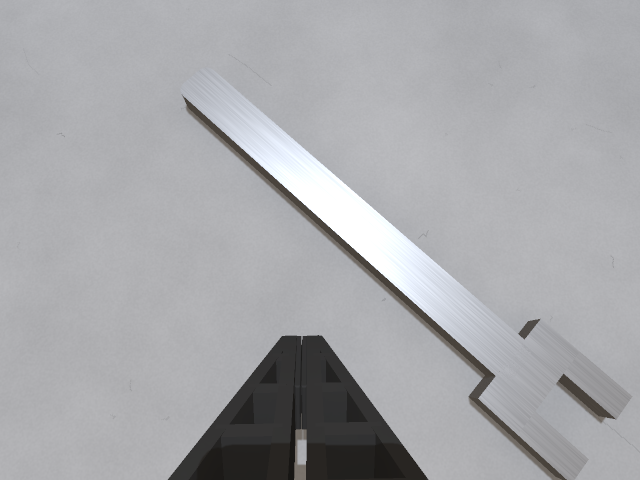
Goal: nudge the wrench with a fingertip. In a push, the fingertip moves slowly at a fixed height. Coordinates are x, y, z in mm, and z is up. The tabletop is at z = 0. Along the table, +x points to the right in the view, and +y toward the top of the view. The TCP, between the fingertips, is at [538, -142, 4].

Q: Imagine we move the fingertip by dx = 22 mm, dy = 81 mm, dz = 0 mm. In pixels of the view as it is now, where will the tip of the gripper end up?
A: [368, 112]

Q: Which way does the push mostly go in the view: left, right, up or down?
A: up

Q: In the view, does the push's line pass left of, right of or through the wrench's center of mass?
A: Left of it

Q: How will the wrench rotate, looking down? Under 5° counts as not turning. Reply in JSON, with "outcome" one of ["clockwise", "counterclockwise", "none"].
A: {"outcome": "clockwise"}

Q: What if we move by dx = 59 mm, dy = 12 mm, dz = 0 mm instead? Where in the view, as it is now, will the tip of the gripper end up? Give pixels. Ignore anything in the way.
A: [495, 314]

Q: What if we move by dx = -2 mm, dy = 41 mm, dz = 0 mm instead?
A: [296, 223]

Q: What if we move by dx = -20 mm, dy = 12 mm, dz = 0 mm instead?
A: [238, 313]
